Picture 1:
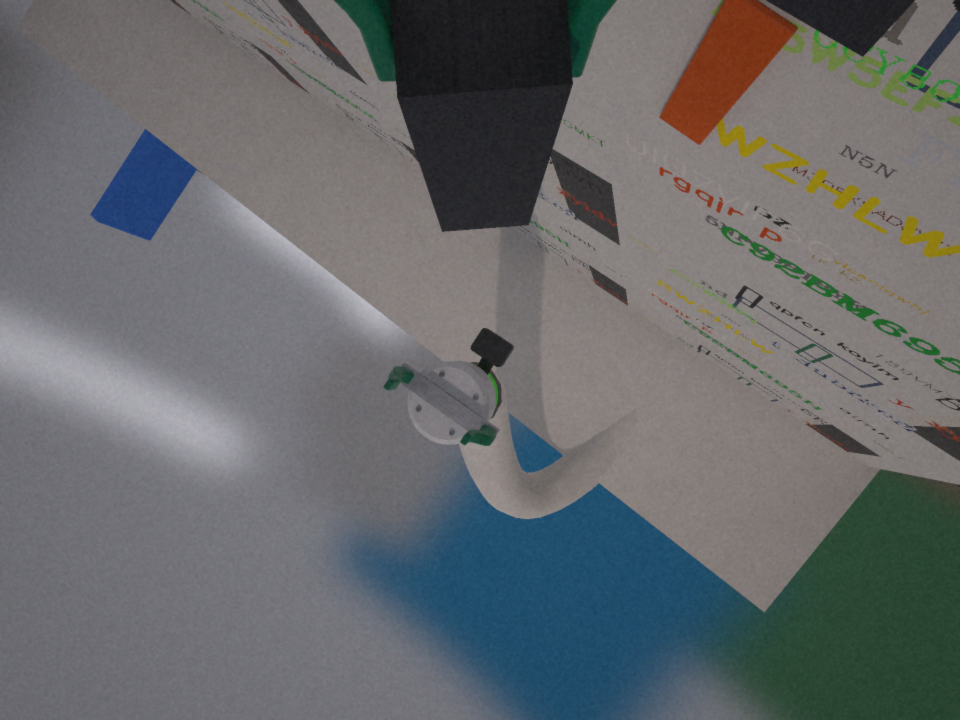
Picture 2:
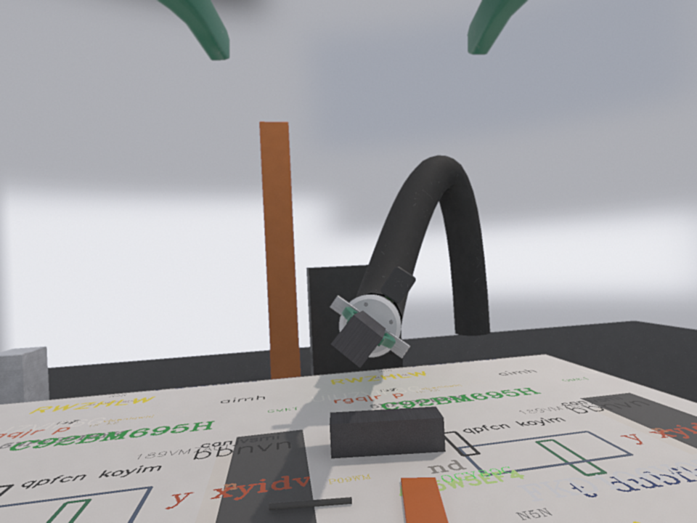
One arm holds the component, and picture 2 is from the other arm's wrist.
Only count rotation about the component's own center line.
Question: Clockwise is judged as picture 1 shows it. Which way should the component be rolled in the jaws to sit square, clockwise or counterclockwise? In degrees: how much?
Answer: clockwise, 3°
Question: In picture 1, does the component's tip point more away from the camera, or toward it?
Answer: away
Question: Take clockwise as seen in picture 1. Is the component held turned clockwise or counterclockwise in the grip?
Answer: counterclockwise
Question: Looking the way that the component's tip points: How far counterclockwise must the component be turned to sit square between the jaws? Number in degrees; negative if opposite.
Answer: -3
